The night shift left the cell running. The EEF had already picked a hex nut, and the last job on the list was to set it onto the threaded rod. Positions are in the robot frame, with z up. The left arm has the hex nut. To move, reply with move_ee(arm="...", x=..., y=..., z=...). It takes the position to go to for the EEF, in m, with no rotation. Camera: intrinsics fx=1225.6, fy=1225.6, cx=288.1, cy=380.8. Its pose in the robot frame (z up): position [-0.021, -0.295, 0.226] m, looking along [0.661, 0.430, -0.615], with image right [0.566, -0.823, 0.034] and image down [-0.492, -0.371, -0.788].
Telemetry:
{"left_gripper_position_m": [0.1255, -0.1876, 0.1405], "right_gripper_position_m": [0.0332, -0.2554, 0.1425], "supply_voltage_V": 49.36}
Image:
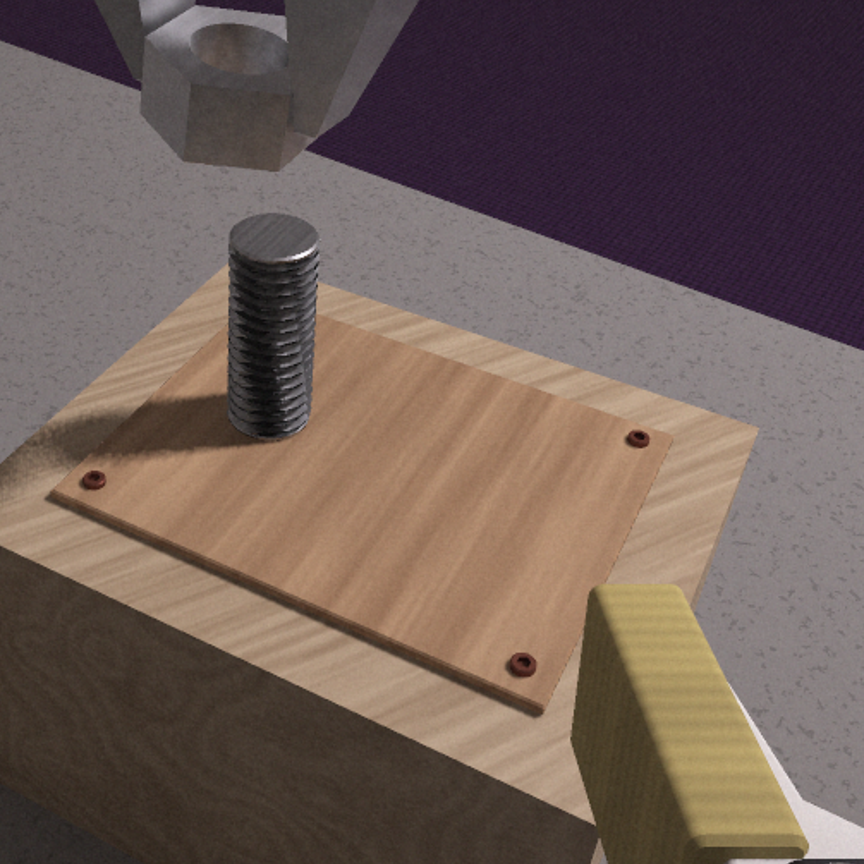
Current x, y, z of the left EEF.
[0.1255, -0.1876, 0.1405]

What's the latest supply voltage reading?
49.36 V

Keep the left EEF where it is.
move_ee(arm="left", x=0.1255, y=-0.1876, z=0.1405)
